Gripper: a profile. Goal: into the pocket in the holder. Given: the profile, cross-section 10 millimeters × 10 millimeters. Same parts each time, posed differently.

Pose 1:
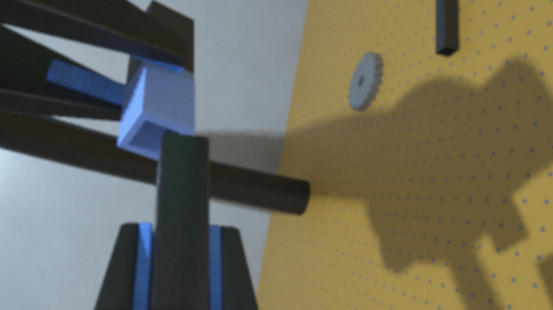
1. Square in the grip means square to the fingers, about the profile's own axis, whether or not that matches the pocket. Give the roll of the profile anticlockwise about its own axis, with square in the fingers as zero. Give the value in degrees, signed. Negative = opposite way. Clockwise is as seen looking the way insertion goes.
-7
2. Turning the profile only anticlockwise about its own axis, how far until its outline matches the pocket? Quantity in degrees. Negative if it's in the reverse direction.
-21
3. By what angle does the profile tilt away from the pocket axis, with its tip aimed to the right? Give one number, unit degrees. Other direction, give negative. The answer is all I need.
1
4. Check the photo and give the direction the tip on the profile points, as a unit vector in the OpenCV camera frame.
[0.03, -0.82, 0.58]
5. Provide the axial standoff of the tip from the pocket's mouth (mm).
10.5

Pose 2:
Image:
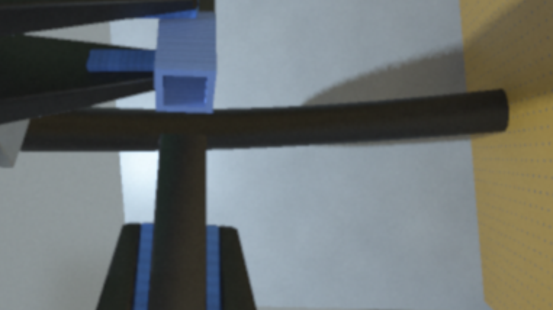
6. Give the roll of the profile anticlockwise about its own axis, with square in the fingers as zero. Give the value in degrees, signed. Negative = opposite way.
0
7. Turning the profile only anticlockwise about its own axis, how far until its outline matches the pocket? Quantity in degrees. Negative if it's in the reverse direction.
0
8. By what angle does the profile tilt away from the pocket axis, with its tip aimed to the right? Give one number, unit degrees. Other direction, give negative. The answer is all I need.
0
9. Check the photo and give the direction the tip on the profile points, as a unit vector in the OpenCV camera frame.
[0.03, -0.82, 0.58]
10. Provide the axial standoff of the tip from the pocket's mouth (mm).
17.0

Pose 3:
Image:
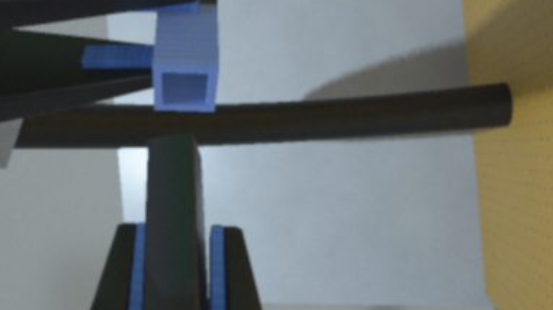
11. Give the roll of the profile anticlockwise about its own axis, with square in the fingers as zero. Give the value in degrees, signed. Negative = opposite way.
15
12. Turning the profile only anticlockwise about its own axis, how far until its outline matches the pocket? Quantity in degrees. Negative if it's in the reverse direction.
-15
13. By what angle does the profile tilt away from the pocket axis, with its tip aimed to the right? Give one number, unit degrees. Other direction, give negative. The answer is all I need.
-2
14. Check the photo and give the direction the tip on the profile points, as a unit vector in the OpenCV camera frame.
[-0.02, -0.80, 0.60]
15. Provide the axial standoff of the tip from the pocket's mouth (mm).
12.8

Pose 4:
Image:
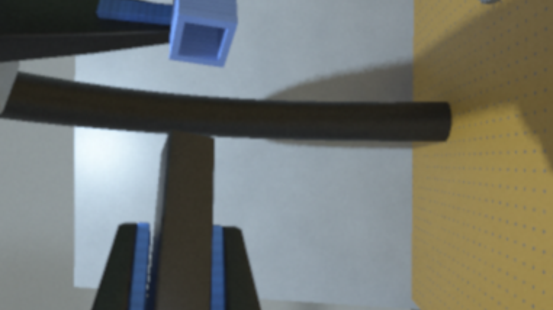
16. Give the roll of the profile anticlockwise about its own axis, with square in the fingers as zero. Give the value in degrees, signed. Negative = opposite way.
-12
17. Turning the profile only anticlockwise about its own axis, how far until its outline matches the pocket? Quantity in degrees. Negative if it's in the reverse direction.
4
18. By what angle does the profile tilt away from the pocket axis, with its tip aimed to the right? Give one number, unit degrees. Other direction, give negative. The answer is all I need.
1
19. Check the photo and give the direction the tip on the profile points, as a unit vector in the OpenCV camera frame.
[0.05, -0.84, 0.54]
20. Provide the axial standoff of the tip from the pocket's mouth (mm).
28.7

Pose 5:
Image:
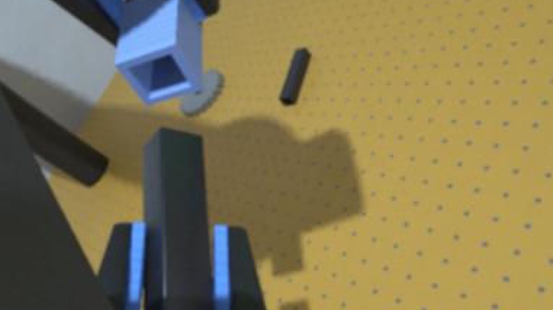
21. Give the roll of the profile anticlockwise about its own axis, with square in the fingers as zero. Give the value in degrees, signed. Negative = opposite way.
-25
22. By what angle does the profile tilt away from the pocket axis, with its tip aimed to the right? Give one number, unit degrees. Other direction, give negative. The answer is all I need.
-4
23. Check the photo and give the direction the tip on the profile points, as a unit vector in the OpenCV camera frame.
[-0.04, -0.88, 0.46]
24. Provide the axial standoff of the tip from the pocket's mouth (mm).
12.9

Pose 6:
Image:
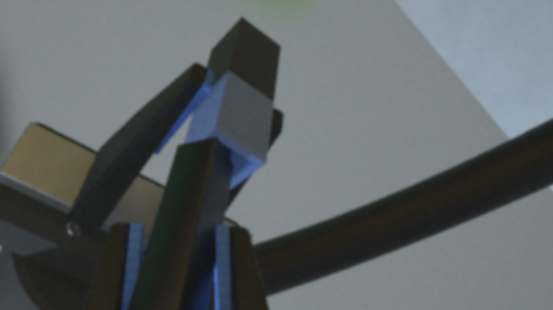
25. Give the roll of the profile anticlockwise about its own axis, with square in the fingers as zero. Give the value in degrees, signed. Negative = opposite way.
29
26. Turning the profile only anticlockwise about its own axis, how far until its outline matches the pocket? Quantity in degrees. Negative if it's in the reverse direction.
29
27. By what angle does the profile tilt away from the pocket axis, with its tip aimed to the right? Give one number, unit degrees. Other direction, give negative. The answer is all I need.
0
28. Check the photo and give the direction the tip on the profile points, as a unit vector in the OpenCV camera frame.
[0.20, -0.73, 0.66]
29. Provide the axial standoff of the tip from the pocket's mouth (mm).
0.5

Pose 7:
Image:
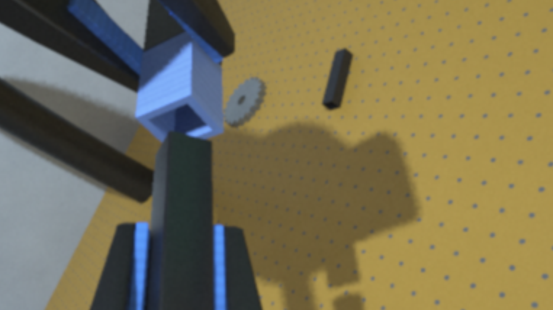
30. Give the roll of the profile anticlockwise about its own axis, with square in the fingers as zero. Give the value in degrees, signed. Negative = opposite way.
-19
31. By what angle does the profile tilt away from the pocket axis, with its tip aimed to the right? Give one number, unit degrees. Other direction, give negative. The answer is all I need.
0
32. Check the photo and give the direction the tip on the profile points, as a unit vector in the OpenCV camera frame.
[0.03, -0.81, 0.58]
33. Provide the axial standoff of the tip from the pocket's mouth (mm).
5.6
